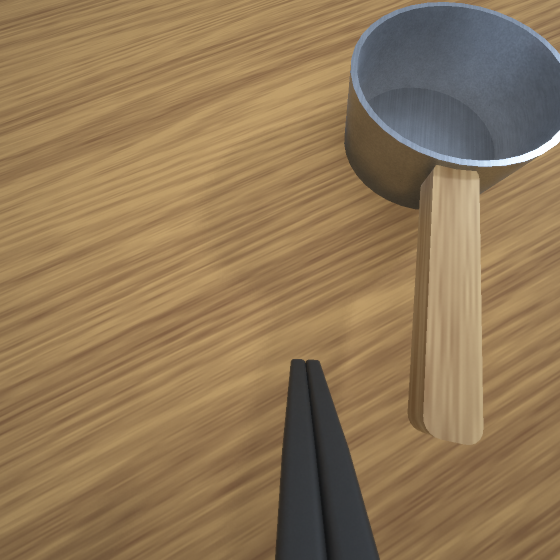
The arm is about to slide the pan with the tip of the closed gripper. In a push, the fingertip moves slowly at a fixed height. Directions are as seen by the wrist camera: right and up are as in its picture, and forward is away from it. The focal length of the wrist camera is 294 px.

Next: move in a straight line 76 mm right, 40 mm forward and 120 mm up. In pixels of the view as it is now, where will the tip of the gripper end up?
(440, 117)

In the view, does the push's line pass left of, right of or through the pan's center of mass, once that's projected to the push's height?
Through it

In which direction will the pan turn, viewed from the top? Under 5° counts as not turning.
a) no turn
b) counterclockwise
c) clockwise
a

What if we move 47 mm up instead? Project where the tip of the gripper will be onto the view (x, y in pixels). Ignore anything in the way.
(304, 247)

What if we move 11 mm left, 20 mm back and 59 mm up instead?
(277, 202)

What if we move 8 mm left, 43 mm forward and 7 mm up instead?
(283, 328)
